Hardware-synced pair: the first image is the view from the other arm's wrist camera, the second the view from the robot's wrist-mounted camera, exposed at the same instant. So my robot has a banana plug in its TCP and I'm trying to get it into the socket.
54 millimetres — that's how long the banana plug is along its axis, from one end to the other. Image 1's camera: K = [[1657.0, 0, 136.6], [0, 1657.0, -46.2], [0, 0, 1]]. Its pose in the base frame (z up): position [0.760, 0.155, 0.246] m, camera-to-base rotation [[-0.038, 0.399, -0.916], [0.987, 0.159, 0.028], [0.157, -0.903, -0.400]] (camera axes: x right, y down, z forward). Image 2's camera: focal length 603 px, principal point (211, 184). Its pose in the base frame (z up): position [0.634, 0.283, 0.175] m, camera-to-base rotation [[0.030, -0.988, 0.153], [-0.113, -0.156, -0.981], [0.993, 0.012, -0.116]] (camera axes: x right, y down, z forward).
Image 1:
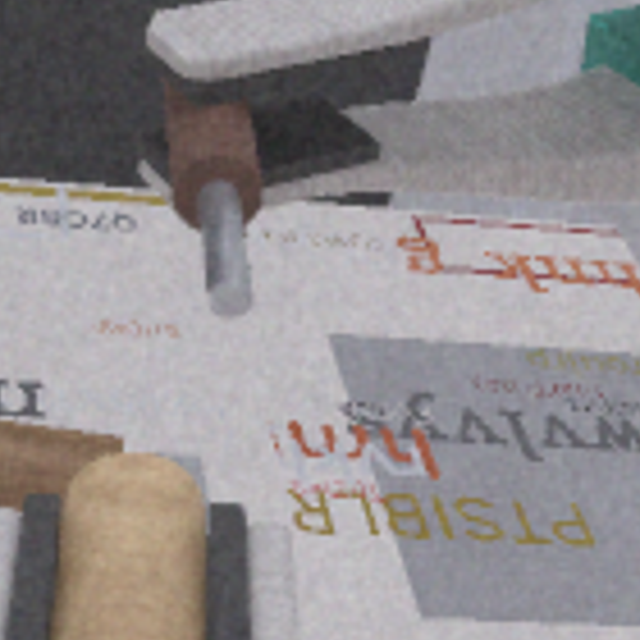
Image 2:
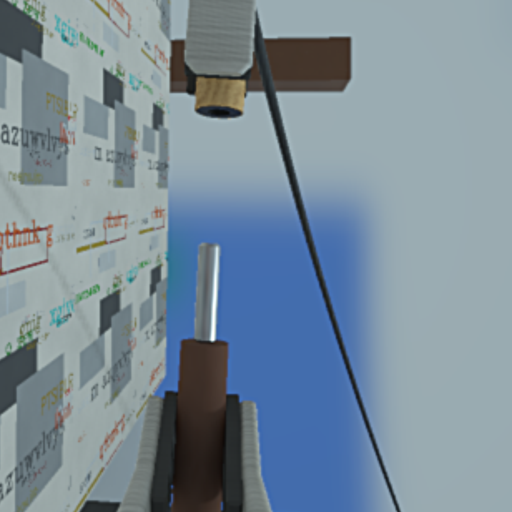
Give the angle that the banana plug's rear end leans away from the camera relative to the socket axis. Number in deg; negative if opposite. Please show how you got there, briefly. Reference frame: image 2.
If it were straight, the banana plug would be seen about 87° from end-on
It's seen about 90° from end-on
Its rear end leans 90 - 87 = 3° farther from the camera, so its tip points closer to the camera
=> +3
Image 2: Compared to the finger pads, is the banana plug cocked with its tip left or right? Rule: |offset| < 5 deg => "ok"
ok
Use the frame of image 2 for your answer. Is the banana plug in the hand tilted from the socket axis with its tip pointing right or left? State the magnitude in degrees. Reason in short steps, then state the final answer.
Tip at (209, 243)
30 mm back along its center line: (201, 409)
If it were straight, that would be at (197, 411)
The difference has a component of 3.2 px right
At about 5.58 px/mm, that's 3.2 / 5.58 = 0.6 mm
Its rear end leans asin(0.6 / 30) = 1° that way, so its tip points left
=> Left, 1 deg
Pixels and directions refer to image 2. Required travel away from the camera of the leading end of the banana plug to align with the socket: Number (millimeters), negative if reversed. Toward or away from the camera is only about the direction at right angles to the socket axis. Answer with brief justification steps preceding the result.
Image 2: tip at (209, 243), socket at (218, 112)
Image 1: tip at (231, 303), socket at (134, 509)
Let g be the gap along the axis, d the offset away from image 2's camera, and s the offset to the right in image 2
s ≈ 0.0 mm
In image 2 it looks 24.2 mm out along the axis: 0.96 g + 0.27 d = 24.2
In image 1 it looks 7.5 mm across the axis (right is positive): -1.0 d = 7.5
Solving: g = 27.3 mm, d = -7.5 mm
=> +7.5
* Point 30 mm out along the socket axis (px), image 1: (145, 280)
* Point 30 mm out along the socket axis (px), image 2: (208, 259)
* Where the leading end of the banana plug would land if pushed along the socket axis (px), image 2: (219, 101)
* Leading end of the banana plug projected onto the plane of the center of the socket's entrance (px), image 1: (239, 515)
